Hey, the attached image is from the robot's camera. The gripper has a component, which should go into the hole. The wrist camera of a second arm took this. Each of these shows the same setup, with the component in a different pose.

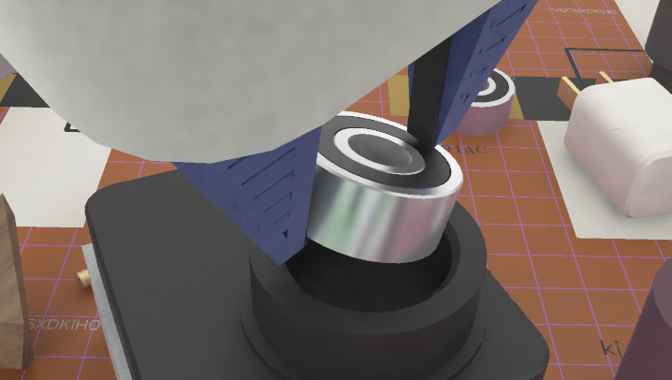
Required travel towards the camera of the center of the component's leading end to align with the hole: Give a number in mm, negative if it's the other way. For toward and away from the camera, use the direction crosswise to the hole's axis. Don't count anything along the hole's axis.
1.4

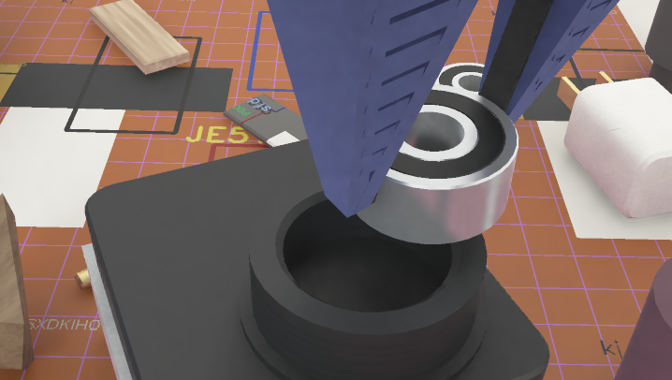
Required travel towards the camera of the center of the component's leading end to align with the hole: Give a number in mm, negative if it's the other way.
9.1

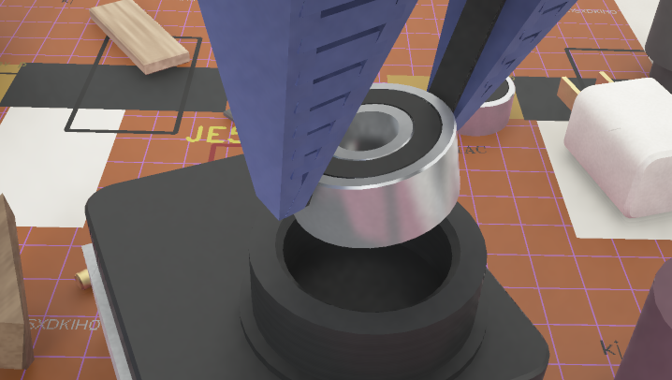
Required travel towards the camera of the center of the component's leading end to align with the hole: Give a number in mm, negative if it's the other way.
4.0

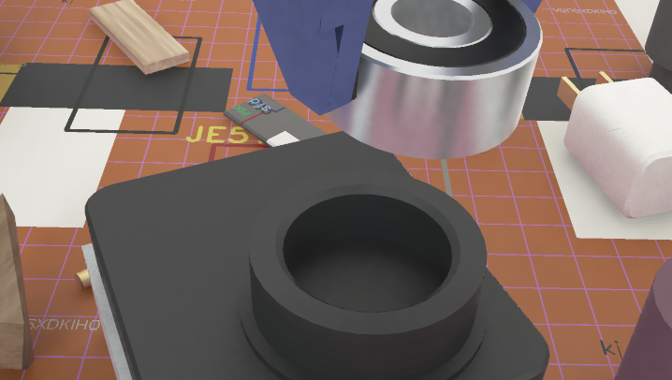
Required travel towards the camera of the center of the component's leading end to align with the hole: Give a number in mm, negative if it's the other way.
-3.4

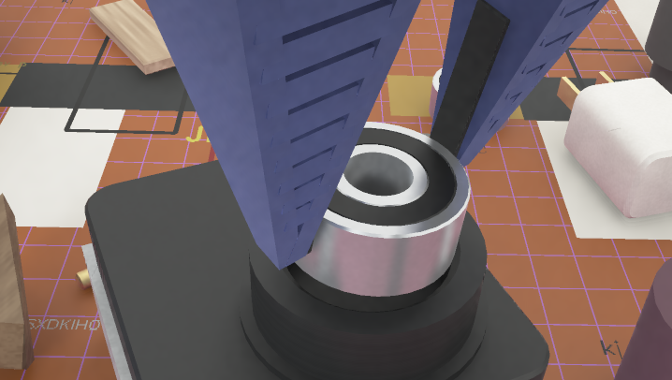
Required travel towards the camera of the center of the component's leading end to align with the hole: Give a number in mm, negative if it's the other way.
-3.0

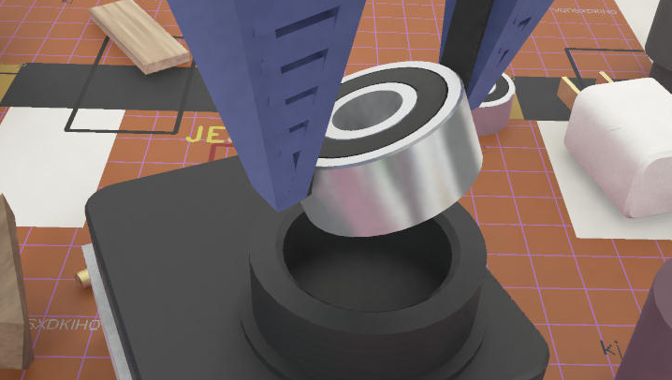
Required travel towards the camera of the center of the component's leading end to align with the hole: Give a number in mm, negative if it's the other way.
-2.3
